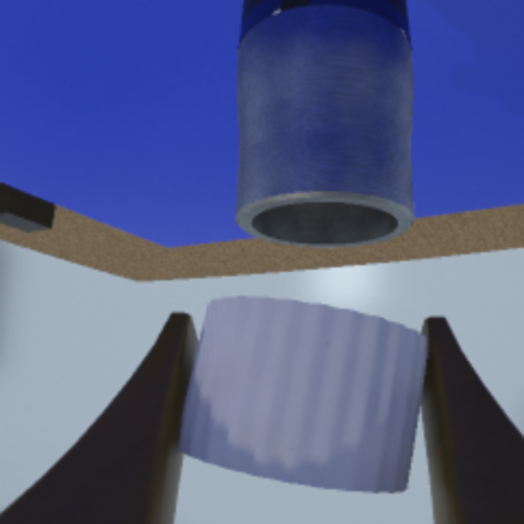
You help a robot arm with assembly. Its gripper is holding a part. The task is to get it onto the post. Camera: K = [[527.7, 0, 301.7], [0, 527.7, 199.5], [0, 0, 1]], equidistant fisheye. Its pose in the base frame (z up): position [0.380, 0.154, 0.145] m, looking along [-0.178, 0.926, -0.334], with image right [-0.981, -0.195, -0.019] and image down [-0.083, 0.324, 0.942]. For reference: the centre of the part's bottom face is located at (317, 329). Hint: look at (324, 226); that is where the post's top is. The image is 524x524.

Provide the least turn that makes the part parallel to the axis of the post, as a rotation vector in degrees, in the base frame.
[-3, -10, 0]

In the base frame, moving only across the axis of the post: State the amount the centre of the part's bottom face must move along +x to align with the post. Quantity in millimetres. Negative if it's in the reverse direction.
-1.0

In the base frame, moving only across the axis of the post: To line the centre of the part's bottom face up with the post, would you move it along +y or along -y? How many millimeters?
-y, 1.2 mm

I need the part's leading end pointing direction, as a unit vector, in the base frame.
[-0.18, 0.06, -0.98]

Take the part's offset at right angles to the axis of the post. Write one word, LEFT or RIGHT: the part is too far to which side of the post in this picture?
LEFT

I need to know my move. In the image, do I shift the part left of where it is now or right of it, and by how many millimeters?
Right of it, 1.2 mm

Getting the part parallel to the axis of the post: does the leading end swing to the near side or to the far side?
near side

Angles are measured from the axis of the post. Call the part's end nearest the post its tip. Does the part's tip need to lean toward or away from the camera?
It needs to lean toward the camera.

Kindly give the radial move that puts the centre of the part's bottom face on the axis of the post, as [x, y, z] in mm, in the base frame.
[-1.0, -1.2, 0.0]
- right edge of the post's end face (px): (409, 226)
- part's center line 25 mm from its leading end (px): (290, 469)
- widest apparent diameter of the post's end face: 172 px
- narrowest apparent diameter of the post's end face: 50 px
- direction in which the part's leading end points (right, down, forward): [0.18, -0.89, 0.41]

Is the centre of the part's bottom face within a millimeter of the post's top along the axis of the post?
no
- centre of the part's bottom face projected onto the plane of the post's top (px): (318, 227)
